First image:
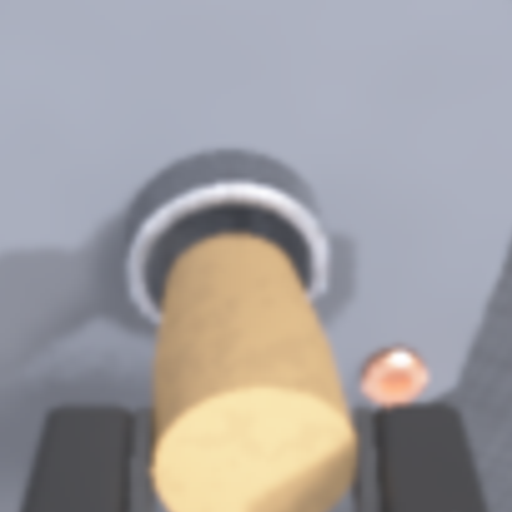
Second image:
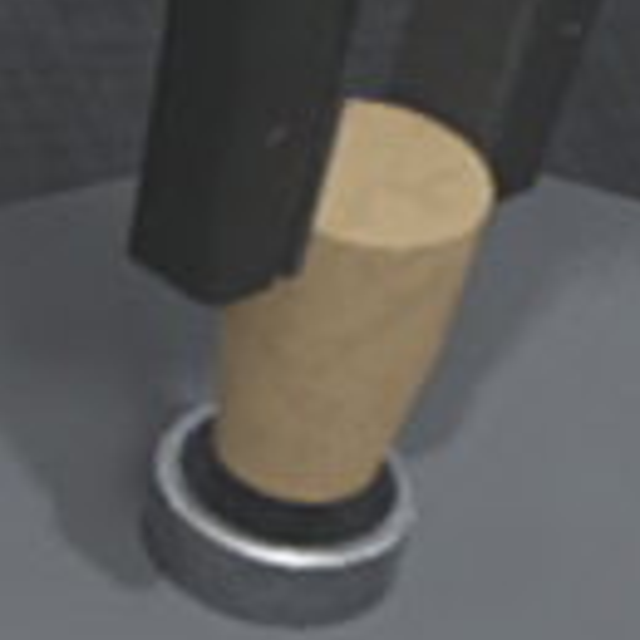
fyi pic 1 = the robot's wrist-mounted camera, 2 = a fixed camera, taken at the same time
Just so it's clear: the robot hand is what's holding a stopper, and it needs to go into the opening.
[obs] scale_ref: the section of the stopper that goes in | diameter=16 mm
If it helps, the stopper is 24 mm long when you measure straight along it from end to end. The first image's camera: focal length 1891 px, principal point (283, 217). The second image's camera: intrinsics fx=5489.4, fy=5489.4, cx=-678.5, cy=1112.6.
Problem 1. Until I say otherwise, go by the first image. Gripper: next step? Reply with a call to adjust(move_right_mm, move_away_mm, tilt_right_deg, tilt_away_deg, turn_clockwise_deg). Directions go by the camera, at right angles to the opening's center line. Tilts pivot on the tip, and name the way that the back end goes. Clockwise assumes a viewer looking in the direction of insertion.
adjust(0.0, 0.0, 0, 0, 0)

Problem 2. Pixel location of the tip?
(231, 287)

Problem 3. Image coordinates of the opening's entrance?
(229, 271)

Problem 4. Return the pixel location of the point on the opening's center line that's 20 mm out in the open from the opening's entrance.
(249, 410)

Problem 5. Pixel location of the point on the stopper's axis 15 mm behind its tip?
(246, 391)

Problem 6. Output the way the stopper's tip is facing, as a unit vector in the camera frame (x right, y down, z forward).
[-0.11, -0.58, 0.81]

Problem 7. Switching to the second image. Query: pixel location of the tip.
(295, 448)

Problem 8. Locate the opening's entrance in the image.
(288, 474)

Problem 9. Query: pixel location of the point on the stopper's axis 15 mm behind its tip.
(340, 282)

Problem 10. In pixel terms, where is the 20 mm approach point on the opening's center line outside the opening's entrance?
(348, 253)

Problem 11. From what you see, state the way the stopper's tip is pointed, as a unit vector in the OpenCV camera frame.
[-0.08, 0.69, 0.72]

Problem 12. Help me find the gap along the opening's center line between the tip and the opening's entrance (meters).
0.0025 m

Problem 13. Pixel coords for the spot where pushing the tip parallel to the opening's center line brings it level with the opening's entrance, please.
(288, 474)

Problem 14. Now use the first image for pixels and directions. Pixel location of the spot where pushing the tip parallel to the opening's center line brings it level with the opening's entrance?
(228, 271)
